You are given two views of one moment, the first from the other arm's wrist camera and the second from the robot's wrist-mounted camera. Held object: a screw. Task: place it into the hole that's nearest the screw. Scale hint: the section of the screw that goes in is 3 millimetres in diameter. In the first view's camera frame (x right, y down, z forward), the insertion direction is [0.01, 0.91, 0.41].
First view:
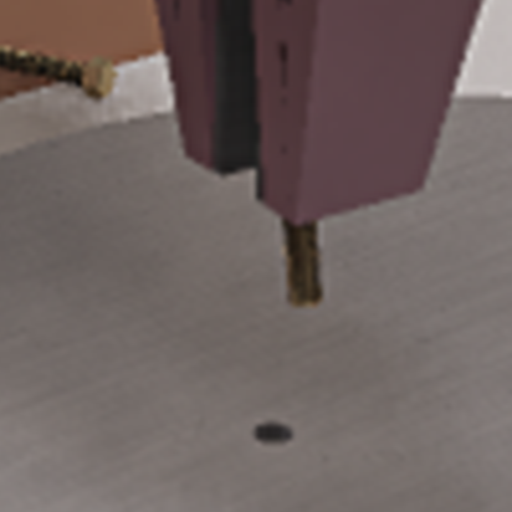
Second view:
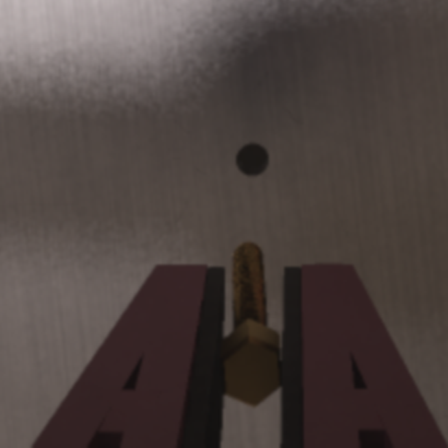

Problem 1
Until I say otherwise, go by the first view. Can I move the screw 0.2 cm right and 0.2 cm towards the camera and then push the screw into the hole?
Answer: Not yet. That move goes the wrong way. Tilt the screw's tail end 6.2° right, pivoting on its tip. Shift the screw 0.2 cm left and 0.2 cm towards the camera. Then push it straight in.
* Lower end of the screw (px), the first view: (305, 301)
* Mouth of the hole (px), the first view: (273, 433)
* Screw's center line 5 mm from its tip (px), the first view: (301, 248)
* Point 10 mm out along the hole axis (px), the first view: (277, 331)
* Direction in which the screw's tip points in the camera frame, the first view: [0.11, 0.91, 0.39]
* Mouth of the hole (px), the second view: (252, 159)
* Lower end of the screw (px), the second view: (247, 257)
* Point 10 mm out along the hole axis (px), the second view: (247, 213)
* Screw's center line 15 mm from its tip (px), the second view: (251, 357)
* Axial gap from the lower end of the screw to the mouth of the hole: 1.2 cm
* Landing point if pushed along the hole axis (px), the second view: (253, 187)
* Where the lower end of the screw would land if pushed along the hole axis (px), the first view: (300, 423)

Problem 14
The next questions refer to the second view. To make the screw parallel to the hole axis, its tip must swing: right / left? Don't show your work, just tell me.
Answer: Right

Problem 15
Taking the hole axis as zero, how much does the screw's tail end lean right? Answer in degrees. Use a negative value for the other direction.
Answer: 3.5
